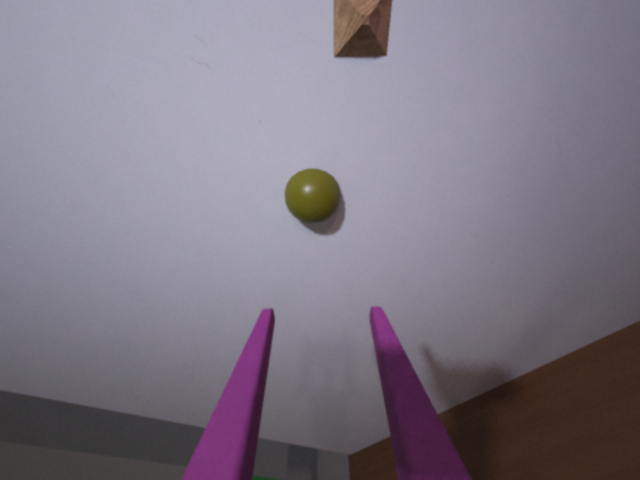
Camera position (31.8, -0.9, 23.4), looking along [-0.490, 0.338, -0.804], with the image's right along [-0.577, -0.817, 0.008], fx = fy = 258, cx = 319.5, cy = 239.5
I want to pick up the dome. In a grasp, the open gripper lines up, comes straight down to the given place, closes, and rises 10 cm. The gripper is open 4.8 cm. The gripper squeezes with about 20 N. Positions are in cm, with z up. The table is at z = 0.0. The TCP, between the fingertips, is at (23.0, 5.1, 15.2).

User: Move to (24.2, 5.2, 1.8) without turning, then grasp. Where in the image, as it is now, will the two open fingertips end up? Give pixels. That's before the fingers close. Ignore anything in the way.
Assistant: (284, 184) and (338, 183)

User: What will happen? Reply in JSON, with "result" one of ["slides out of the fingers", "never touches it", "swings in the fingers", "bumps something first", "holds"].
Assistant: {"result": "slides out of the fingers"}
